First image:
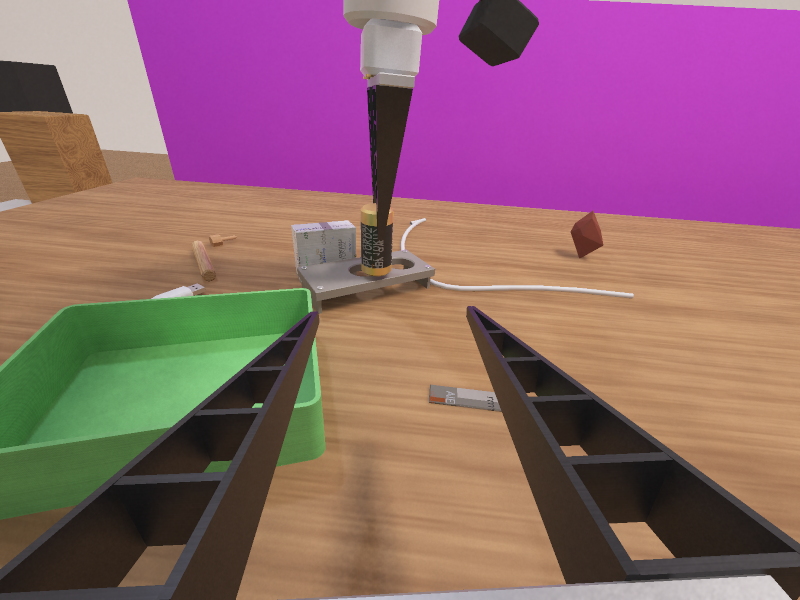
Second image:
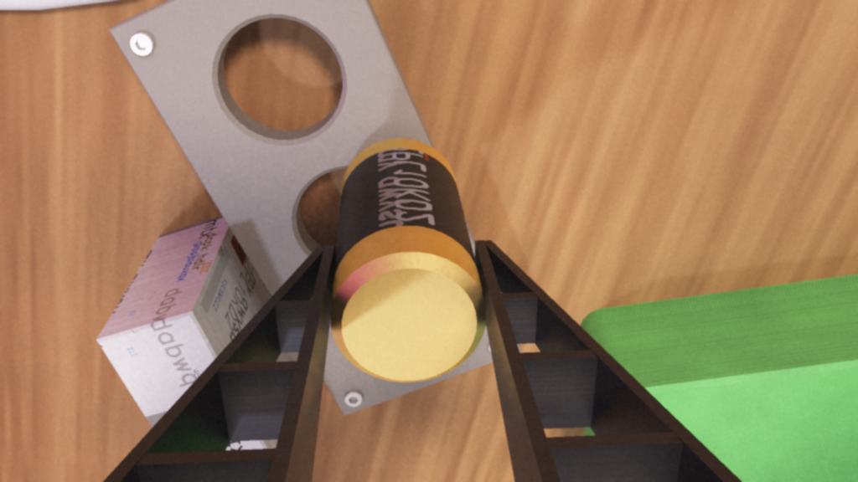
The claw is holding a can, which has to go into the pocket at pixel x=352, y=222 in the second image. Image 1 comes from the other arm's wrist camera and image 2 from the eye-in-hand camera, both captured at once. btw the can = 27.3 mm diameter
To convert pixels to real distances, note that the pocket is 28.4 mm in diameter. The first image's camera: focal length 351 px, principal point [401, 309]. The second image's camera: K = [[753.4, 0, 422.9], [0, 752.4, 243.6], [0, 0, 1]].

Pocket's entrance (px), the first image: [364, 269]
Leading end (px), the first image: [376, 270]
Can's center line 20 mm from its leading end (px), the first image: [376, 250]
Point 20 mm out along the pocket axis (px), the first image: [364, 249]
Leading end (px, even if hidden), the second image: [399, 189]
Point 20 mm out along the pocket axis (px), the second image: [348, 260]
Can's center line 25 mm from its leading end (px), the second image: [402, 237]
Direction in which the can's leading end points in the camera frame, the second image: [-0.06, -0.47, 0.88]
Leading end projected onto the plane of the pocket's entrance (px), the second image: [399, 182]
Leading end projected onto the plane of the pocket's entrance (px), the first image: [376, 274]
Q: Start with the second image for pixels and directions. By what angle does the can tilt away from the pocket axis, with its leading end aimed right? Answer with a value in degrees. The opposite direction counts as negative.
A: -1
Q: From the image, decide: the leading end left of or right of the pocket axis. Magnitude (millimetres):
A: Right, 11.0 mm
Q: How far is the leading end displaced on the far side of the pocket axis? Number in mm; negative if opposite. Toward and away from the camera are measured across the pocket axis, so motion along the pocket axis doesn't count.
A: -11.4
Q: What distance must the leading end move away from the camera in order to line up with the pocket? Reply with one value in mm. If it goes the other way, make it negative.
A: 11.4
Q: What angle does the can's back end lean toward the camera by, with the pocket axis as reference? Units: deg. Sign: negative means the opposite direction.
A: -1
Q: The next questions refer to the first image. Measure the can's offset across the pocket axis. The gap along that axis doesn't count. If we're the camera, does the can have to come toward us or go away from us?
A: away from us
